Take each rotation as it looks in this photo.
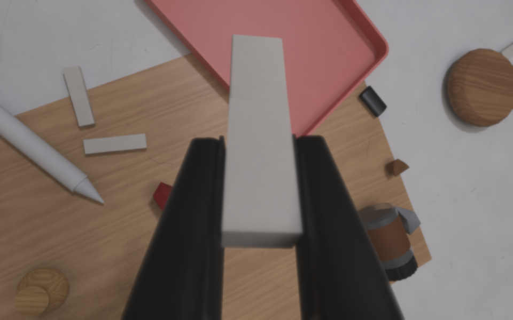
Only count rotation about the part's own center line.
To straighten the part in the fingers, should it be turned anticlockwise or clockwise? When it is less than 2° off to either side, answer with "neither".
anticlockwise
